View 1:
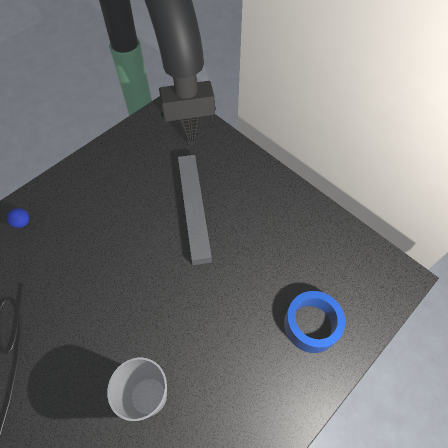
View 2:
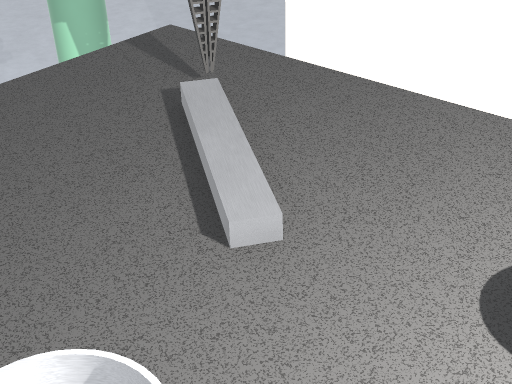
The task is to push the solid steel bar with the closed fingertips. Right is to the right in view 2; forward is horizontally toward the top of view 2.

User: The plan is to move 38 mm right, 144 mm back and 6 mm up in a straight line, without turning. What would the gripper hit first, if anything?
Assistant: The solid steel bar
